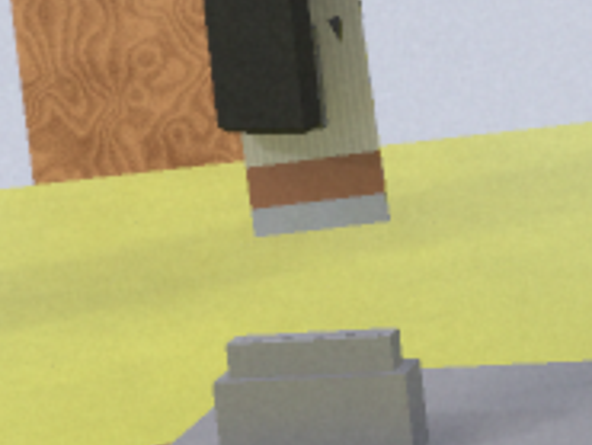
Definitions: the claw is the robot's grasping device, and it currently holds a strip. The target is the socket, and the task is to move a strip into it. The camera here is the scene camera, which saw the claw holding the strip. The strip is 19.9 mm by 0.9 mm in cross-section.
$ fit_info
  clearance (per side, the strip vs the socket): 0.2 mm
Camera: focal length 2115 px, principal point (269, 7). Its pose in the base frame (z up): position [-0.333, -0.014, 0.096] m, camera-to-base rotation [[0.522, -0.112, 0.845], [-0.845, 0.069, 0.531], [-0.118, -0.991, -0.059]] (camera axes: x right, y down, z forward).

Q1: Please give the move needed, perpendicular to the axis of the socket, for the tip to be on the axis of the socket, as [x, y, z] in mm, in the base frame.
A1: [-1.0, 3.1, 0.0]
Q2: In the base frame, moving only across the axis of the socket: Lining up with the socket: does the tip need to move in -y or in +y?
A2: +y
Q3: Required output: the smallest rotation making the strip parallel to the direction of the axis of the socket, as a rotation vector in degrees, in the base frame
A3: [4, -5, 0]
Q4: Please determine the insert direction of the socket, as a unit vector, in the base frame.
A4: [0.00, 0.00, -1.00]
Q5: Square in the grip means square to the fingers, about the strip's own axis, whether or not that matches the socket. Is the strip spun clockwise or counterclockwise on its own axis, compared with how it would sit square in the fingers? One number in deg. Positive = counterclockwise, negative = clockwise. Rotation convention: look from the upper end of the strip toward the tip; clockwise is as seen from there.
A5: 19
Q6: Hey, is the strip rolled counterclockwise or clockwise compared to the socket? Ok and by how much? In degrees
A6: 0°
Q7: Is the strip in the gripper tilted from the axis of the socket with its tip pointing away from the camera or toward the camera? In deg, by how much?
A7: 7° toward
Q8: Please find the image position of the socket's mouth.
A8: (311, 336)
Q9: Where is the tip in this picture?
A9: (321, 229)
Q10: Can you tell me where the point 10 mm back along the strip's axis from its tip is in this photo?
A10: (312, 159)
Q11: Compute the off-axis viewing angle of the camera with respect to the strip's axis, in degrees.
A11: 87
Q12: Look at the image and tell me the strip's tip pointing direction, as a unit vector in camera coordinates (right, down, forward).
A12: [0.13, 0.99, -0.06]
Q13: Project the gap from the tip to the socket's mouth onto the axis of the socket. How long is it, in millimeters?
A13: 15.1 mm
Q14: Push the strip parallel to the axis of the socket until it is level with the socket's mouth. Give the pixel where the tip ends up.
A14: (334, 334)
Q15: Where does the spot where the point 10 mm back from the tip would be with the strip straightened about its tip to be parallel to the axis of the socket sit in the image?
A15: (313, 159)
